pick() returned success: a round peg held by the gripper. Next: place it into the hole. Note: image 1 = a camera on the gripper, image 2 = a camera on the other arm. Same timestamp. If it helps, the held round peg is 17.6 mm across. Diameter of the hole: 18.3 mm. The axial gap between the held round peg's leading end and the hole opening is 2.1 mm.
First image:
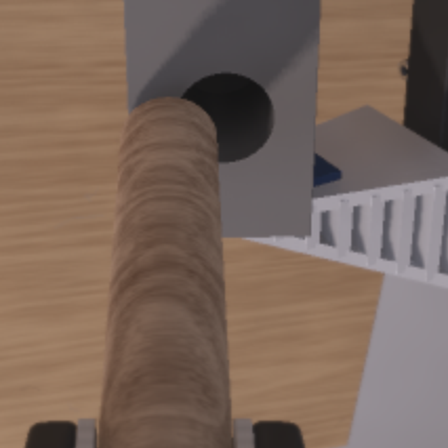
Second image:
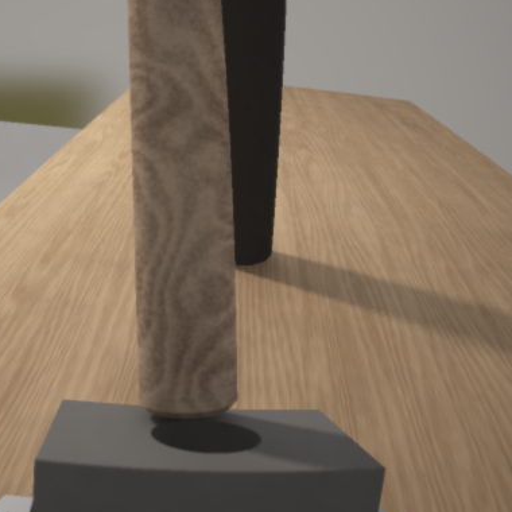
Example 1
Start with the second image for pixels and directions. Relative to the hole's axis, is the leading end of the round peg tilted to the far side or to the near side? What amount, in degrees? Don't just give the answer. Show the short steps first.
Leading end at x=188, y=407
50 mm back along its center line: x=180, y=130
If it were straight, that would be at x=206, y=131
The difference has a component of 0.7 px to the near side
At about 1.03 px/mm, that's 0.7 / 1.03 = 0.7 mm
Its back end leans asin(0.7 / 50) = 1° that way, so its leading end points to the far side
Answer: Far side, 1°

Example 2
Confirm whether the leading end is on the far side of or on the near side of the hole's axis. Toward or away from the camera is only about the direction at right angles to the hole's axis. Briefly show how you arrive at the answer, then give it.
The second image: leading end at x=188, y=407, hole at x=206, y=435
The first image: leading end at x=168, y=135, hole at x=225, y=118
Let g be the gap along the axis, d the offset away from the second image's camera, and s the offset to the right in the second image
s ≈ -3.5 mm
In the second image it looks 5.0 mm out along the axis: 0.95 g + 0.3 d + 0.01 s = 5.0
In the first image it looks -10.5 mm across the axis (right is positive): -0.98 d + 0.2 s = -10.5
Solving: g = 2.1 mm, d = 10.0 mm
Answer: Far side

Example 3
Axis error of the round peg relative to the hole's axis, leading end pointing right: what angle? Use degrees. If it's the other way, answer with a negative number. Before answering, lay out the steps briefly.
Leading end at x=188, y=407
50 mm back along its center line: x=180, y=130
If it were straight, that would be at x=206, y=131
The difference has a component of 26.7 px left
At about 5.54 px/mm, that's 26.7 / 5.54 = 4.8 mm
Its back end leans asin(4.8 / 50) = 6° that way, so its leading end points right
Answer: 6

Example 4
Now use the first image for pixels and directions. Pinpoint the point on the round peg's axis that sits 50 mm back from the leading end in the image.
x=166, y=310

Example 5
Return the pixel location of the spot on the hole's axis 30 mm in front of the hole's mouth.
x=231, y=197

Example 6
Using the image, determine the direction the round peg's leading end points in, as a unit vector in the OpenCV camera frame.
[0.01, -0.56, 0.83]

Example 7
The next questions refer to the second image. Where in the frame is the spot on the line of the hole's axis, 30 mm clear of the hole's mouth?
x=220, y=256

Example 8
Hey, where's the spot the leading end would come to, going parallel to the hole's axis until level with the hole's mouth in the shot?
x=187, y=417

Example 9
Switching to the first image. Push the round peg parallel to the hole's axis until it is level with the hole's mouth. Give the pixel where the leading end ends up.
x=168, y=130

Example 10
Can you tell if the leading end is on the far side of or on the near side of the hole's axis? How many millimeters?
Far side, 2.0 mm

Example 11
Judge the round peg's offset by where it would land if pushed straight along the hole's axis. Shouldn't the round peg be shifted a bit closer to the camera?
Yes

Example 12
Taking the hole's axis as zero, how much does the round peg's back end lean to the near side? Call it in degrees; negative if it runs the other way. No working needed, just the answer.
-6
